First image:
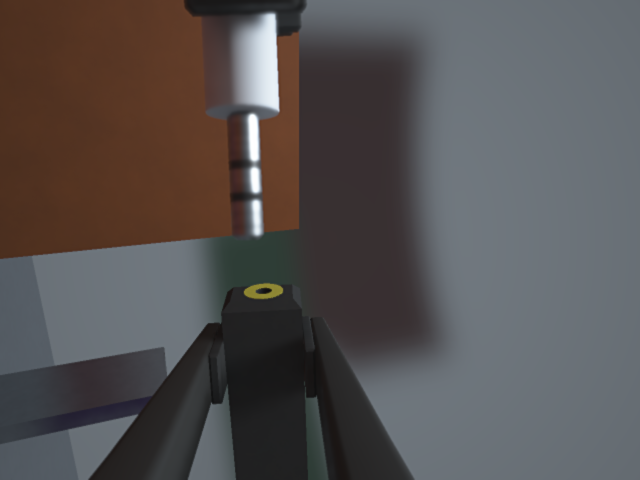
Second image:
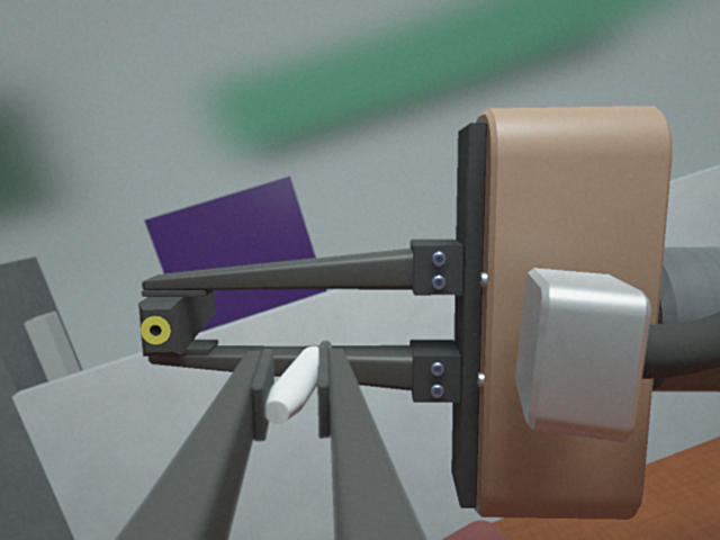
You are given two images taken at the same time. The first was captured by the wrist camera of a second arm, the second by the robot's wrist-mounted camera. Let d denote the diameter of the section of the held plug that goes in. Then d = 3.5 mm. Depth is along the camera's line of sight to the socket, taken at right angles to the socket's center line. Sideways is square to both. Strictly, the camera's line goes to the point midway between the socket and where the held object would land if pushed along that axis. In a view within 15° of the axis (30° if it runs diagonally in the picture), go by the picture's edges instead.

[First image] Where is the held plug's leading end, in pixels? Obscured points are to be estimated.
[248, 239]

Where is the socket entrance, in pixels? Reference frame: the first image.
[263, 291]

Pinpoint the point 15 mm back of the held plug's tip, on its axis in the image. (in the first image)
[242, 103]

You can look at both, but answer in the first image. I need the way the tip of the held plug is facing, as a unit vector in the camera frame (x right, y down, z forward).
[0.04, 1.00, 0.05]

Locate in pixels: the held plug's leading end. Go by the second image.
[326, 345]

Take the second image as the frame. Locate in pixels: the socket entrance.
[155, 330]

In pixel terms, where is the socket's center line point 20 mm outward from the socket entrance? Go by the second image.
[134, 348]

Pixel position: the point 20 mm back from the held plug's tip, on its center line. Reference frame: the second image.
[308, 369]

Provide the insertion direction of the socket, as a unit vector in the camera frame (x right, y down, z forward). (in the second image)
[-0.08, -0.16, 0.98]

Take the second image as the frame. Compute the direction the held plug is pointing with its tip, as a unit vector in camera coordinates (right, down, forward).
[0.16, -0.16, 0.97]

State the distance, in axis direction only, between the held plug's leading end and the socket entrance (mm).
30

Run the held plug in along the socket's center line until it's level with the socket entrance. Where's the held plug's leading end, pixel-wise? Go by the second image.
[325, 319]

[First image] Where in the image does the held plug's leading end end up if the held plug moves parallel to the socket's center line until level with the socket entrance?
[263, 458]

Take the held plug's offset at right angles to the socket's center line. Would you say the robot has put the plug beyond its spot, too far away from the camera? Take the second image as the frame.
No

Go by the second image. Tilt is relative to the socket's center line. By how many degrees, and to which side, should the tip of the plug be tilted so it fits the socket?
11.8° to the left

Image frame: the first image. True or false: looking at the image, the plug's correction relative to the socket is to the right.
True

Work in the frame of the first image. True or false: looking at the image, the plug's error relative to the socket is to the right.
False
